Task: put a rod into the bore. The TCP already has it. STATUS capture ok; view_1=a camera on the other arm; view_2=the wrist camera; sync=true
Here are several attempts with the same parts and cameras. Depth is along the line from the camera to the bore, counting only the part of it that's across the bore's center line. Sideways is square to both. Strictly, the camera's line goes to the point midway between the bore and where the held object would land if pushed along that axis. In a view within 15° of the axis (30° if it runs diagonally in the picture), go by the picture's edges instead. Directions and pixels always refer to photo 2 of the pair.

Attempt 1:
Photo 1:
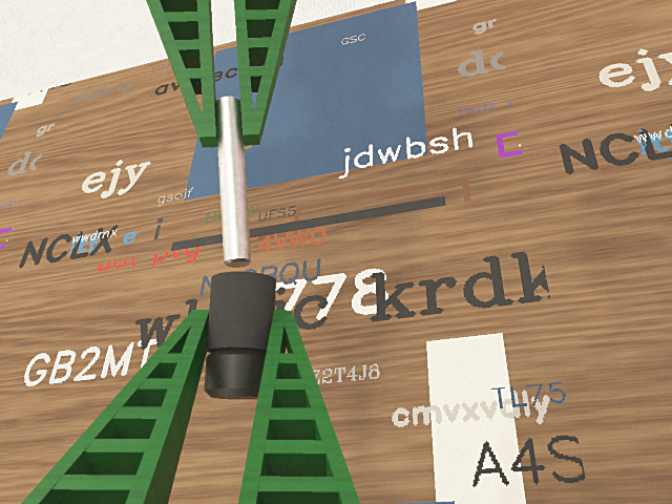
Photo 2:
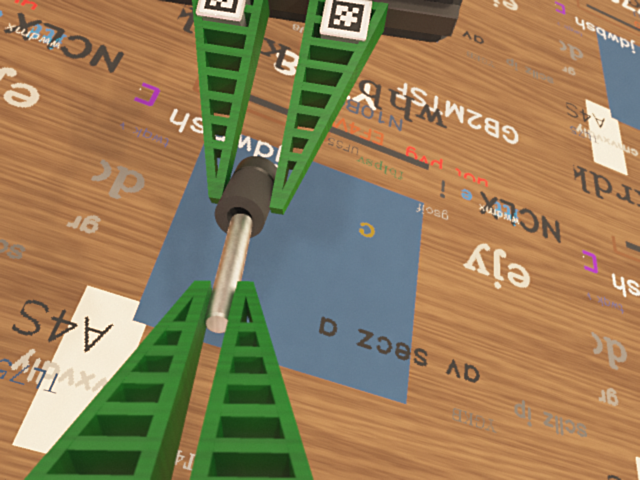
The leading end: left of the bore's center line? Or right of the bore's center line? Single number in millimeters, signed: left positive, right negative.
-1.2
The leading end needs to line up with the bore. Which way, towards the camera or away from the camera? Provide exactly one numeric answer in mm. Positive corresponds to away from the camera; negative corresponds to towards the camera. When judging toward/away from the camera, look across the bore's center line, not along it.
1.6
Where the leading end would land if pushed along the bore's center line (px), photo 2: (244, 215)

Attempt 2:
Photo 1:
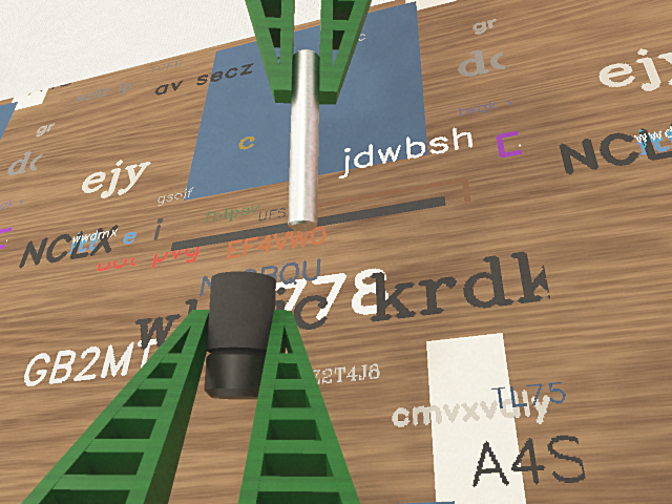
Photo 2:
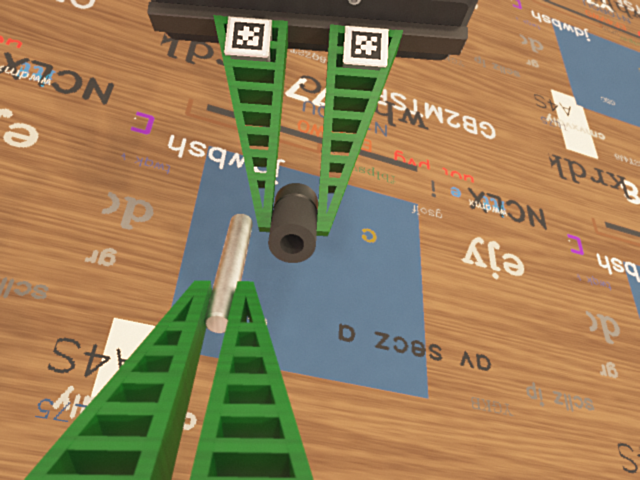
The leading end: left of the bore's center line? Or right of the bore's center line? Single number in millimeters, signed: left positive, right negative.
18.2
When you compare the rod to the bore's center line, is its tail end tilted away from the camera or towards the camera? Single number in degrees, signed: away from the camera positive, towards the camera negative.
0
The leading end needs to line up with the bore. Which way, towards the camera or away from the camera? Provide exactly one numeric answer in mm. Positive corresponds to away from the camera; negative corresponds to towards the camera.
12.3
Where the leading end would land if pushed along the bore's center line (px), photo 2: (245, 206)
